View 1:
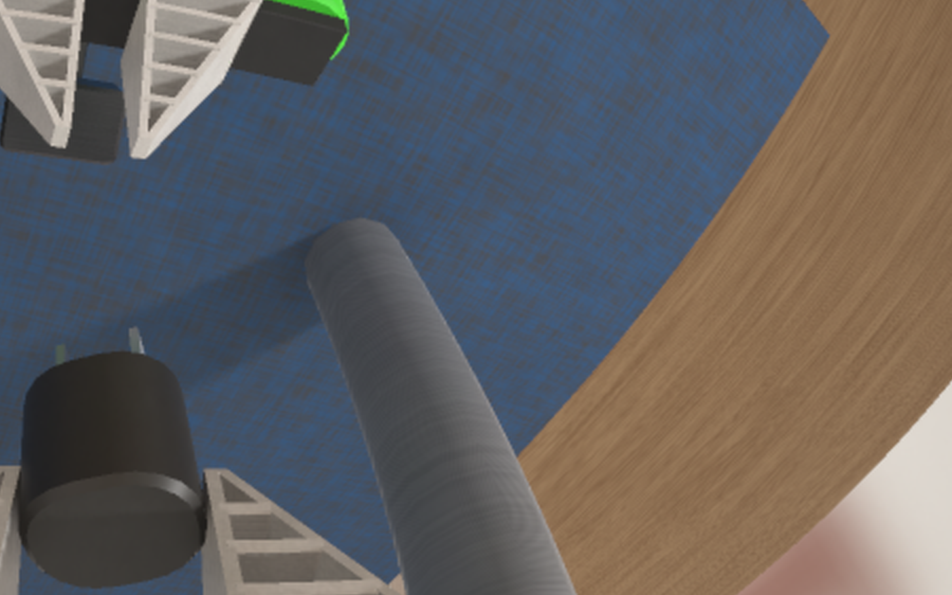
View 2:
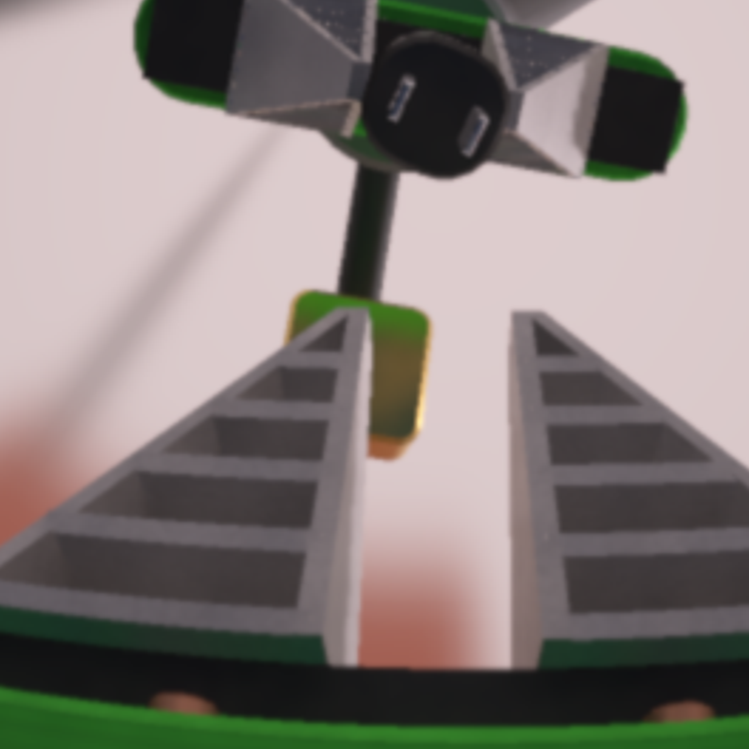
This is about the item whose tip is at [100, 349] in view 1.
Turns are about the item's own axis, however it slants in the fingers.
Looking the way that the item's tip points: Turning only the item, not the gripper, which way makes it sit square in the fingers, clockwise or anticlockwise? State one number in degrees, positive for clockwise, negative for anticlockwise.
+14.4
